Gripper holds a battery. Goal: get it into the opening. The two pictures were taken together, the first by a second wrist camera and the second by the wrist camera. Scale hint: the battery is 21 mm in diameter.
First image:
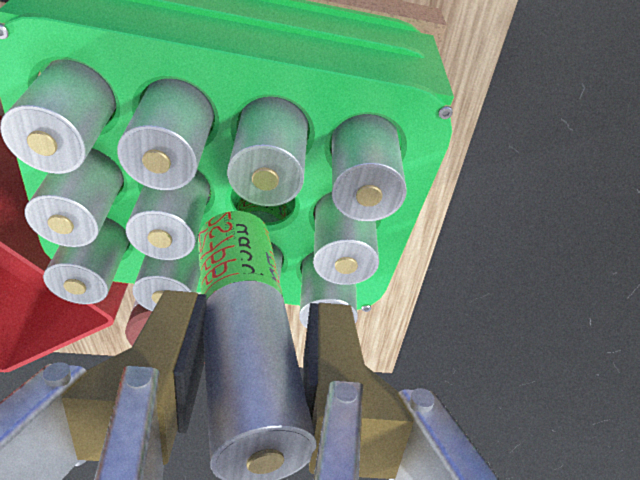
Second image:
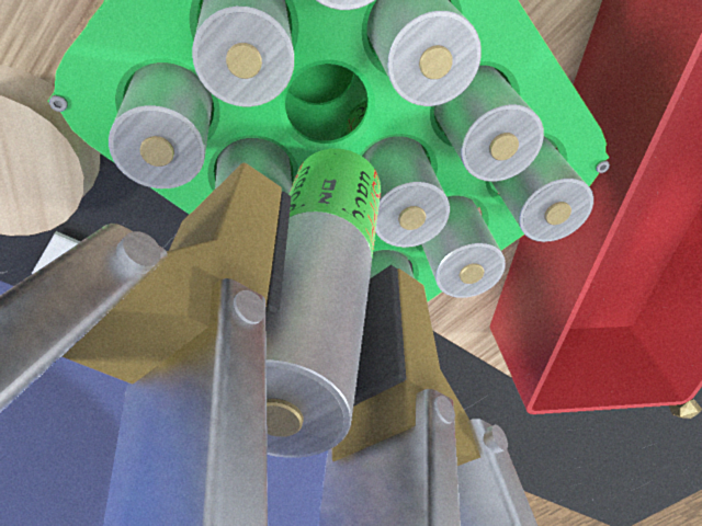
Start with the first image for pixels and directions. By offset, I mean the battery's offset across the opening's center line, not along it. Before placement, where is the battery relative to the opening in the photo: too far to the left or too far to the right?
It's too far to the left.
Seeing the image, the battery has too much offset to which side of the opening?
The left
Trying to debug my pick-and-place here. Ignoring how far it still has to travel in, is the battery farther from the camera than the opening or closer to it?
Closer
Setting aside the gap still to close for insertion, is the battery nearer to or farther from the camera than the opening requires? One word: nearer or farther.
nearer
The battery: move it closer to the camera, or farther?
Farther
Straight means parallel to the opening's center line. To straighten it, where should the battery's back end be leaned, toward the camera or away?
It should be leaned away from the camera.
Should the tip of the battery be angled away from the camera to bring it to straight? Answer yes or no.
no
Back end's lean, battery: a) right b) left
a
